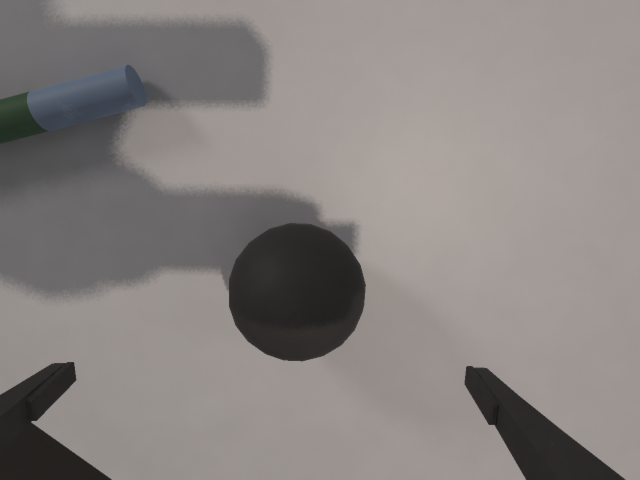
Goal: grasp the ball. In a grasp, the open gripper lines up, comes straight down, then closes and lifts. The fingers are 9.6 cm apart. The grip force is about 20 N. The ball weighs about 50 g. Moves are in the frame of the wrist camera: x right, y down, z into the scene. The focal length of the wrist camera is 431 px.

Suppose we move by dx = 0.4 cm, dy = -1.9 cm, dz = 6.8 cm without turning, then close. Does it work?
Yes.

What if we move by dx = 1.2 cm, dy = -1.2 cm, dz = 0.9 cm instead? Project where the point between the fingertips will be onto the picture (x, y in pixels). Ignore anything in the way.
[320, 319]

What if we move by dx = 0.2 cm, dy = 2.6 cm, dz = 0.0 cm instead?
[280, 478]
